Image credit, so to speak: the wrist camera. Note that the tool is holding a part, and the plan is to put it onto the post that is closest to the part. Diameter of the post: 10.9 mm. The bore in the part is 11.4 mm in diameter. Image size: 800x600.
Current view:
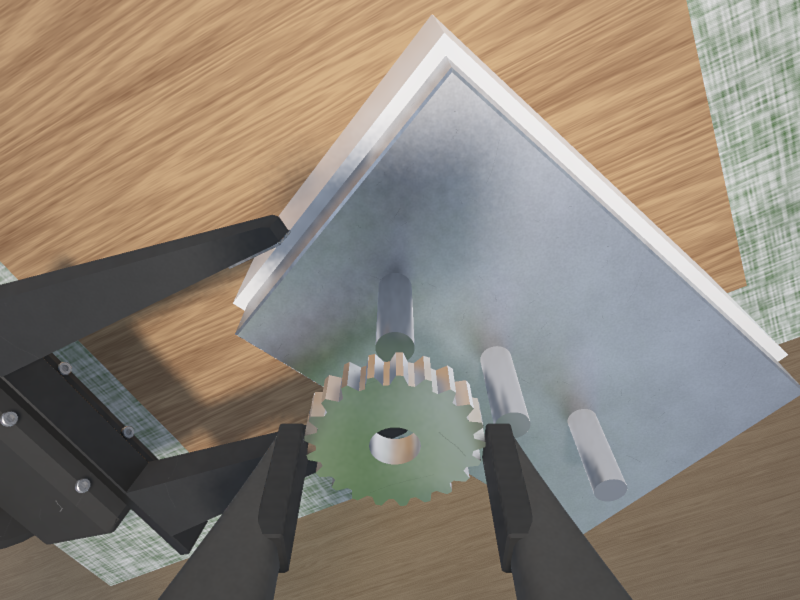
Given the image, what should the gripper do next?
It's lined up and straight, so guide it straight on.
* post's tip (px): (395, 348)
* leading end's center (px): (394, 421)
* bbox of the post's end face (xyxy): [375, 332, 414, 363]
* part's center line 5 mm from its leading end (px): (394, 437)
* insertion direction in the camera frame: [0.00, -0.52, 0.85]
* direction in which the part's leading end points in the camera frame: [0.00, -0.52, 0.85]
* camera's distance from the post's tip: 15.5 cm
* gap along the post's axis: 28.6 mm
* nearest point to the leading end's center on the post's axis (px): (395, 421)
